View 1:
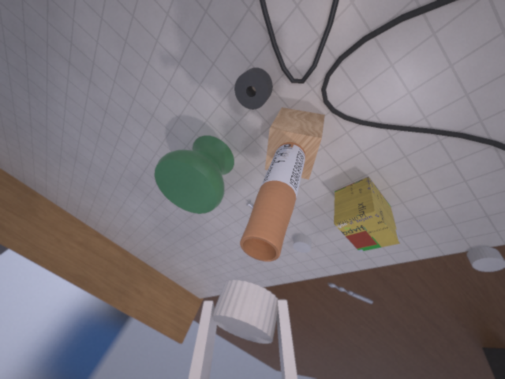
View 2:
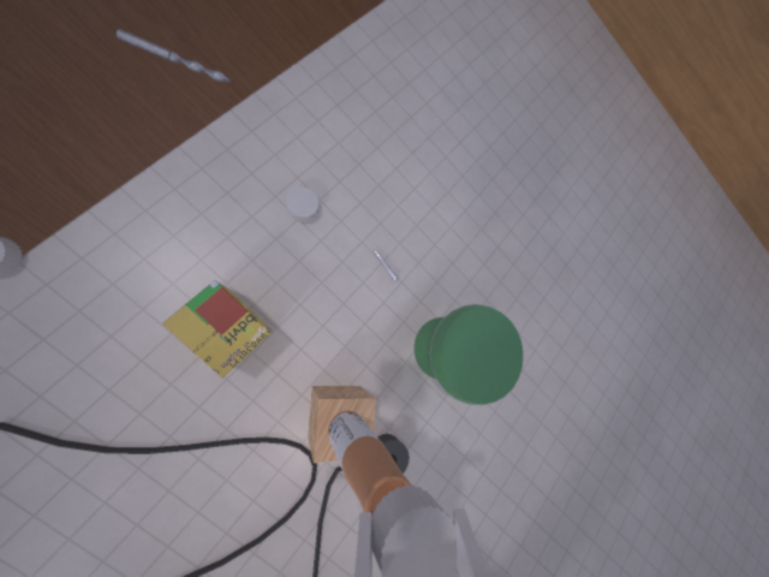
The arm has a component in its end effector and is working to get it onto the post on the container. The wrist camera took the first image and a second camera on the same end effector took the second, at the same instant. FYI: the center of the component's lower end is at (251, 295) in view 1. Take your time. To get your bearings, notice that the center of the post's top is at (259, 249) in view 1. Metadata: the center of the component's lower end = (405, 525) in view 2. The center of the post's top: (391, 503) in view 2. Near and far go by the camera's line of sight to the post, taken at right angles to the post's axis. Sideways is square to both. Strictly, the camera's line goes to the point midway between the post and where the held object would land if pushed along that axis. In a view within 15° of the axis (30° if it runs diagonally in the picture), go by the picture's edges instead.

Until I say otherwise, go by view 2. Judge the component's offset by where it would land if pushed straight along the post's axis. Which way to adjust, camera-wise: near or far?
Far.

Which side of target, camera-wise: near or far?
Near.

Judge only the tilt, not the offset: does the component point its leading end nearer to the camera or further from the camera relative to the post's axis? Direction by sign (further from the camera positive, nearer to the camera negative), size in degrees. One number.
+1.2

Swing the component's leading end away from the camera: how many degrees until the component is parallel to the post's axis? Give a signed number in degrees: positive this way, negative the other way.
-1.2
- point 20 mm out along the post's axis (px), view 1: (248, 283)
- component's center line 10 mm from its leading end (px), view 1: (244, 317)
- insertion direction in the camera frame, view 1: [0.30, -0.63, 0.72]
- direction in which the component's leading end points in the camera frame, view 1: [0.29, -0.65, 0.71]
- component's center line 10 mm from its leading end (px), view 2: (415, 542)
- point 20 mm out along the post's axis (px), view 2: (408, 531)
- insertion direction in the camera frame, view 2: [-0.31, 0.10, 0.95]
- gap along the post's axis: 23.2 mm
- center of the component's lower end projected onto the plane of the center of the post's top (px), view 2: (385, 494)
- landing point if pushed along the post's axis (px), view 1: (263, 255)

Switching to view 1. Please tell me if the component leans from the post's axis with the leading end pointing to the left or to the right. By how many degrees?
left, 0.7°

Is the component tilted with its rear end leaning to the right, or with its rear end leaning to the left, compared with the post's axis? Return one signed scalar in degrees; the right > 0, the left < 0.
+0.7
